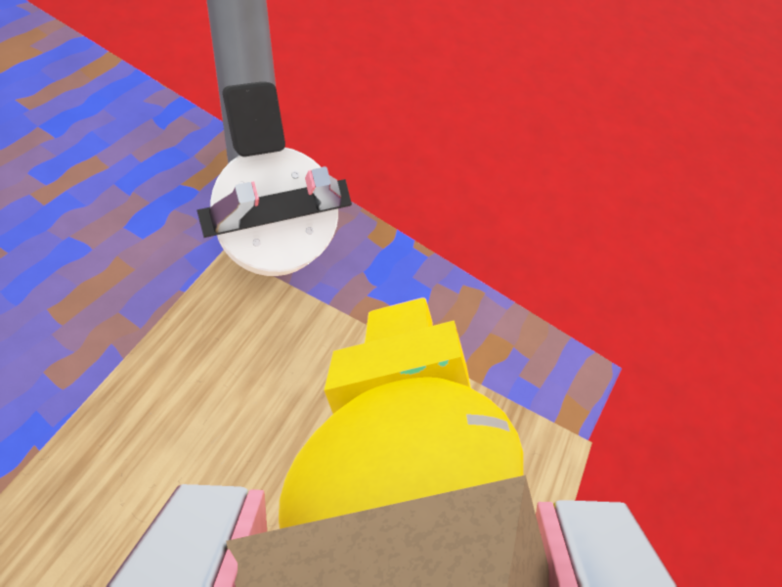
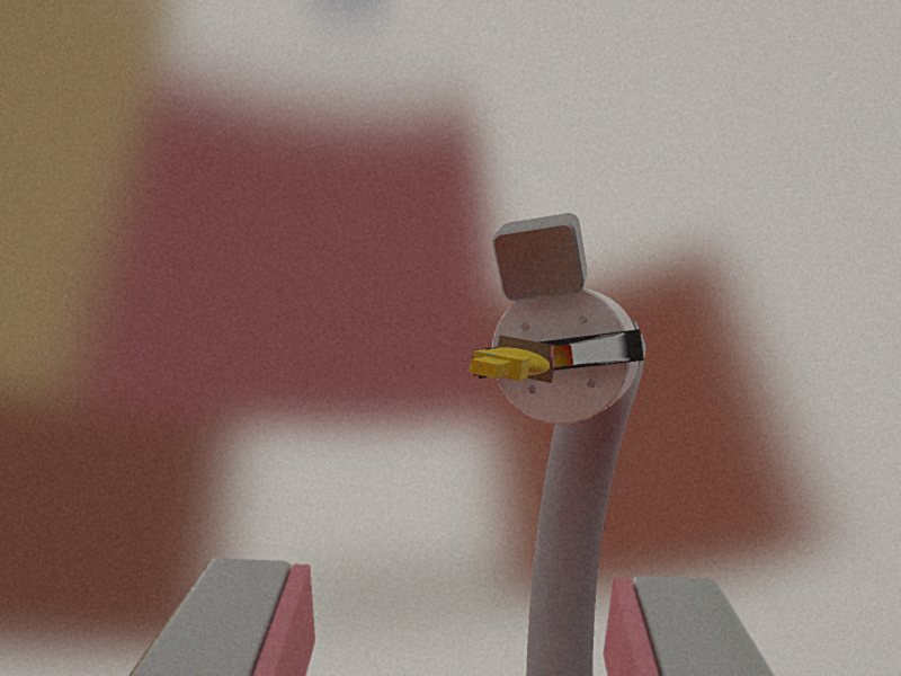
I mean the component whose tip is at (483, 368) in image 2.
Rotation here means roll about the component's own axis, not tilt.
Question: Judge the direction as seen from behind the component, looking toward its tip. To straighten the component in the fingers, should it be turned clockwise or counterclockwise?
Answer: Clockwise

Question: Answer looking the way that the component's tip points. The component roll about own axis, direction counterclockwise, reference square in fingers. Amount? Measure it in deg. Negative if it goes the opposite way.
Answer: 17

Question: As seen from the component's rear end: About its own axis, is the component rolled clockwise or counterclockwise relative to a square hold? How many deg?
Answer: Counterclockwise, 17°

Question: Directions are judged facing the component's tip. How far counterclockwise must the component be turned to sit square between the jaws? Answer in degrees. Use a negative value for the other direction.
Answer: 17
